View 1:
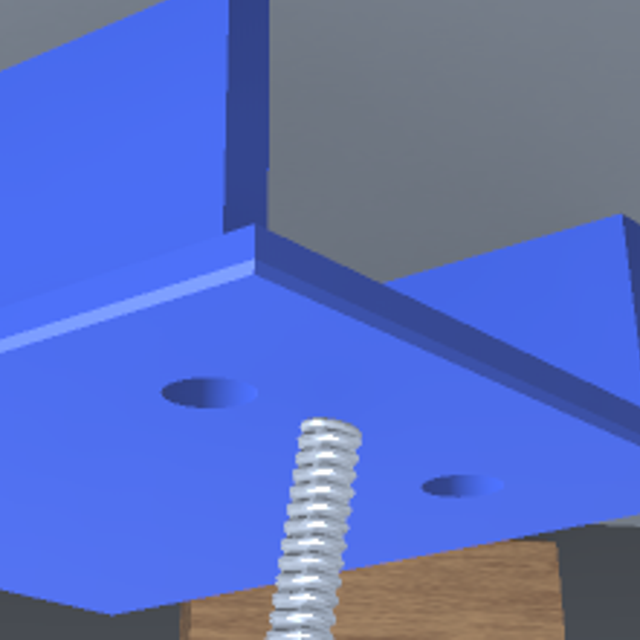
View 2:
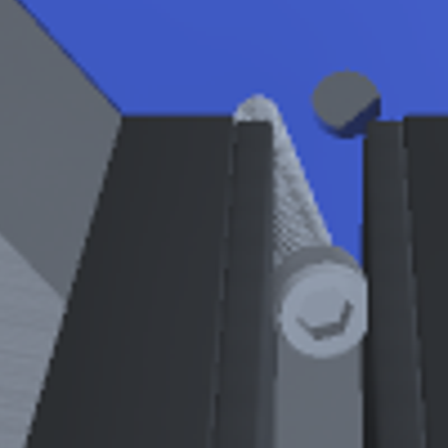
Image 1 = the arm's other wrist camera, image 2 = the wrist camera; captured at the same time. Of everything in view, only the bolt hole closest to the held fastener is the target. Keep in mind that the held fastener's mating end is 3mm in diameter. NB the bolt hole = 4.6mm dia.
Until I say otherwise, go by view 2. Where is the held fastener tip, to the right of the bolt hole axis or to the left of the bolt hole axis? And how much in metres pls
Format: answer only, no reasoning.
0.0057 m left

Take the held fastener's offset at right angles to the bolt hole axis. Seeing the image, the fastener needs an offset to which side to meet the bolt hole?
The right

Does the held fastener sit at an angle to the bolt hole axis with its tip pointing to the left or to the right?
Left
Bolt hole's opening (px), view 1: [209, 393]
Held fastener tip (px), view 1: [331, 427]
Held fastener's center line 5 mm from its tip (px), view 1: [314, 540]
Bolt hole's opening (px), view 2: [346, 104]
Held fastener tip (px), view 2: [256, 117]
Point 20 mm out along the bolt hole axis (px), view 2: [354, 240]
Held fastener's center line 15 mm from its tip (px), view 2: [291, 219]
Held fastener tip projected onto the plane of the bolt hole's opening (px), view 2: [257, 108]
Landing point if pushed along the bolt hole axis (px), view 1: [331, 391]
